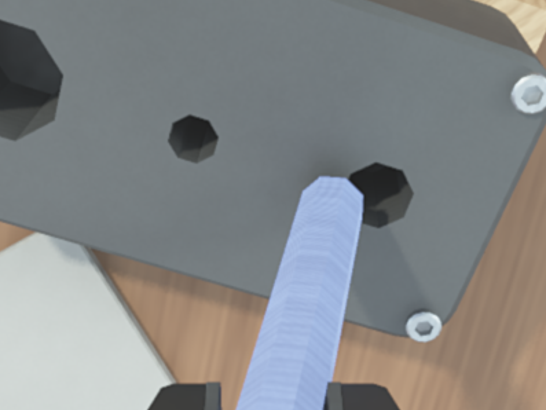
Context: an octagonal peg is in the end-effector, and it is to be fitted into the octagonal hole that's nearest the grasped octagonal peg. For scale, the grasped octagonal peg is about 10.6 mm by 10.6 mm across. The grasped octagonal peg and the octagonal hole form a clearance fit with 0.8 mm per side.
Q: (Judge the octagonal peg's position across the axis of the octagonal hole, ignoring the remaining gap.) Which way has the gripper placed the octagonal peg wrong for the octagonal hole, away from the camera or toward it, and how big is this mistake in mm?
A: Toward the camera, 1.1 mm.
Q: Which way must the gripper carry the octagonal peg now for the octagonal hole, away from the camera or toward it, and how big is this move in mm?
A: Away from the camera, 1.1 mm.
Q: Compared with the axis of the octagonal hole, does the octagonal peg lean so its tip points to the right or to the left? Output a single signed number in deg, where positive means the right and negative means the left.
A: 7.0
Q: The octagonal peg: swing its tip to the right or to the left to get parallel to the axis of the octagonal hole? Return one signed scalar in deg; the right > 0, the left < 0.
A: -7.0
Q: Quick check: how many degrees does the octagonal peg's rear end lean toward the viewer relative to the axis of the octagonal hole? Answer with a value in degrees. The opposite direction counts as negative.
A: -2.4
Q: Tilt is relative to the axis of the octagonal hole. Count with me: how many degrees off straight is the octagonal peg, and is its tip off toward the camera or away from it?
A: 2.4 degrees, toward the camera.
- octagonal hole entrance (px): (377, 195)
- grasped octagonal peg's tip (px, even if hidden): (332, 202)
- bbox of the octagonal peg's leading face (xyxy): [306, 178, 359, 226]
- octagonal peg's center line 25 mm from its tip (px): (314, 277)
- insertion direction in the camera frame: [0.05, -0.51, 0.86]
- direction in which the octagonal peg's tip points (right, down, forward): [0.16, -0.55, 0.82]
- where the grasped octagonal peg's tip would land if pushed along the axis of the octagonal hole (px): (332, 193)
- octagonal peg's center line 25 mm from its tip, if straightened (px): (333, 270)
